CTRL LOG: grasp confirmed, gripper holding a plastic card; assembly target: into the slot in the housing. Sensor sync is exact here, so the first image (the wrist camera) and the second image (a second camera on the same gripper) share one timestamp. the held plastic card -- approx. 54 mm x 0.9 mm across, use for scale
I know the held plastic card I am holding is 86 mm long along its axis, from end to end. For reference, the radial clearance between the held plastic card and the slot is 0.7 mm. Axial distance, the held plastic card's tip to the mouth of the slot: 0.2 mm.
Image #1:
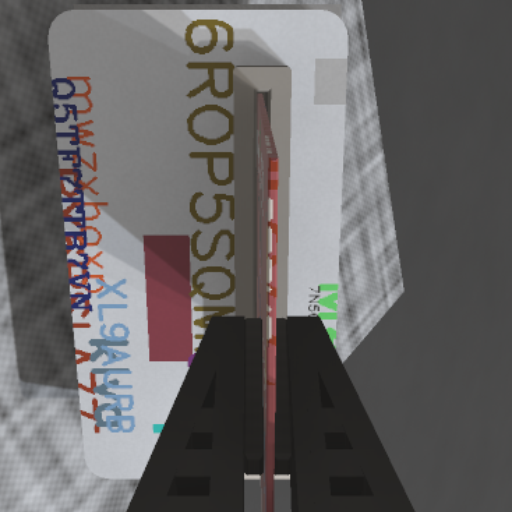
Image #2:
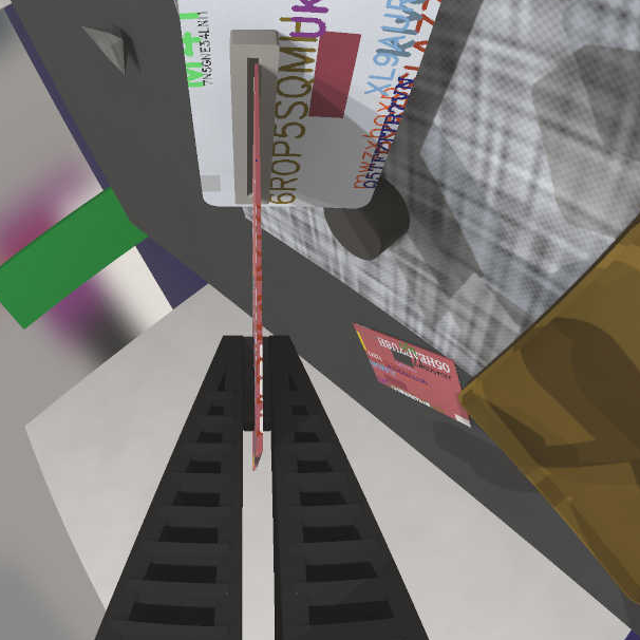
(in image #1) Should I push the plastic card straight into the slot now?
Yes. It's lined up and straight, so guide it straight in.
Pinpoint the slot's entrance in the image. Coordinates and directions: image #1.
(261, 230)
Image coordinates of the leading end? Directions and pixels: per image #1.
(259, 228)
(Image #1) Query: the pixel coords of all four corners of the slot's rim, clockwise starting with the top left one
(256, 92), (268, 92), (266, 352), (255, 352)
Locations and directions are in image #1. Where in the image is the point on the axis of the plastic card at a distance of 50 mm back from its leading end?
(263, 308)
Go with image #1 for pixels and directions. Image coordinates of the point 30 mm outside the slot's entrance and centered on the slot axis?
(263, 271)
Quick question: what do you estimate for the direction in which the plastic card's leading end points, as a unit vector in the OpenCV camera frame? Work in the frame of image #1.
[0.00, -0.35, 0.94]
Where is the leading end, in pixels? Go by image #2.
(254, 139)
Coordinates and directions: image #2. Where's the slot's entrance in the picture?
(253, 138)
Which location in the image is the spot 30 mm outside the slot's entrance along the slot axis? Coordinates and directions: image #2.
(254, 226)
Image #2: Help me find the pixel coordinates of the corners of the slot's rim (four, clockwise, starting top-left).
(249, 60), (259, 60), (255, 195), (248, 195)
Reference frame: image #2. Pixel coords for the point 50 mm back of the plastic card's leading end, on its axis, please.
(255, 302)
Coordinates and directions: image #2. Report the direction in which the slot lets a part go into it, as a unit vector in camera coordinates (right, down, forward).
[0.00, -0.94, 0.33]
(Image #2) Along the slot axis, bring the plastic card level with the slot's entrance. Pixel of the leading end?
(254, 138)
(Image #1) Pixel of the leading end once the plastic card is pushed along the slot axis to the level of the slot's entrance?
(259, 228)
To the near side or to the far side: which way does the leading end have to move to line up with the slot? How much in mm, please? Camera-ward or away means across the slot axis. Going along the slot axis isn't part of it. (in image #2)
near side, 0.4 mm
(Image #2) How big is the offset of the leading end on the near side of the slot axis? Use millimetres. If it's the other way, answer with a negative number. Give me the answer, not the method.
-0.4
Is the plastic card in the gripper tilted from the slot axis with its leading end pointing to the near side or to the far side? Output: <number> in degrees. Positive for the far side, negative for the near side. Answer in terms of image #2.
0
